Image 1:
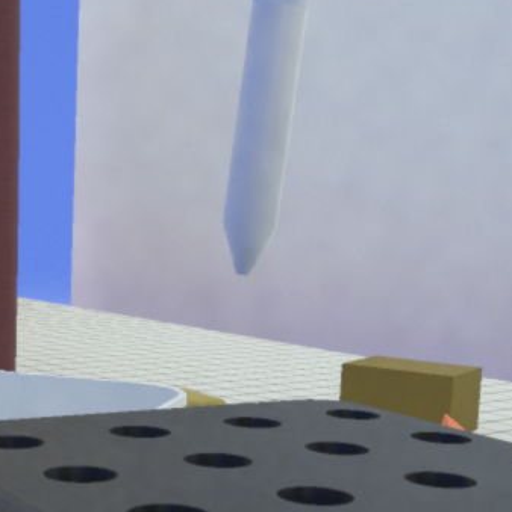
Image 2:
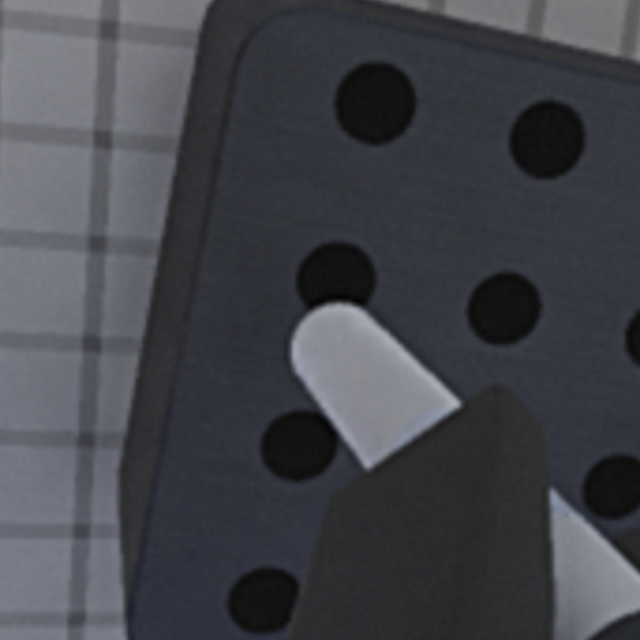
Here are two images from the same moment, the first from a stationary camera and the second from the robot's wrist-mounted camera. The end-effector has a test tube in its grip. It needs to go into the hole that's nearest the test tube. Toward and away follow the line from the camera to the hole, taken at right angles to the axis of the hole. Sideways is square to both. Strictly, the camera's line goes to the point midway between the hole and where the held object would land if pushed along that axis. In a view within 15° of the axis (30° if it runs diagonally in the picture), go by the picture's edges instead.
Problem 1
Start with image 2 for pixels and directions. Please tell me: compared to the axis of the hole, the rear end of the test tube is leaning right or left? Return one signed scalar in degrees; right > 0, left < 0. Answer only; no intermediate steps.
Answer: 5
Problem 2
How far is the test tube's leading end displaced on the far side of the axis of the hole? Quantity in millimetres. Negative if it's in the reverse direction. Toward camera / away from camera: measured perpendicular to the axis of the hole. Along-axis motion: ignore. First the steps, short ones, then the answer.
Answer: Image 2: tip at (319, 329), hole at (336, 280)
Image 1: tip at (242, 274), hole at (252, 422)
Let g be the gap along the axis, d the offset away from image 2's camera, and s the offset to the right in image 2
s ≈ -4.8 mm
In image 2 it looks 4.0 mm out along the axis: 0.32 g + 0.95 d + 0.04 s = 4.0
In image 1 it looks 28.4 mm out along the axis: 0.98 g - 0.18 d - 0.05 s = 28.4
Solving: g = 27.8 mm, d = -5.0 mm
=> -5.0
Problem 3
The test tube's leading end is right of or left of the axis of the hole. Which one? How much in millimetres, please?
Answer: 4.8 mm left
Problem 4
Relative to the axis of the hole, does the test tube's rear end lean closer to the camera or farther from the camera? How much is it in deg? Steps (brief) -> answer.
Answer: Tip at (319, 329)
50 mm back along its center line: (440, 466)
If it were straight, that would be at (407, 506)
The difference has a component of 18.2 px closer to the camera
At about 10.22 px/mm, that's 18.2 / 10.22 = 1.8 mm
Its rear end leans asin(1.8 / 50) = 2° that way, so its tip points farther from the camera
=> 2 deg closer
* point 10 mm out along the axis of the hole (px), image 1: (255, 370)
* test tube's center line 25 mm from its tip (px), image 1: (260, 143)
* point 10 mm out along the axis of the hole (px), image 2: (348, 301)
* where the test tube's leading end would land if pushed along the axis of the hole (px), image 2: (288, 266)
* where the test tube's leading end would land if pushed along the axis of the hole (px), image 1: (235, 415)
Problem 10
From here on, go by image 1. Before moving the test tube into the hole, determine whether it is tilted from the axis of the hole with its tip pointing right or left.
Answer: left
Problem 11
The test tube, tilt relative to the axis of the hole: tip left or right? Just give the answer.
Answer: left
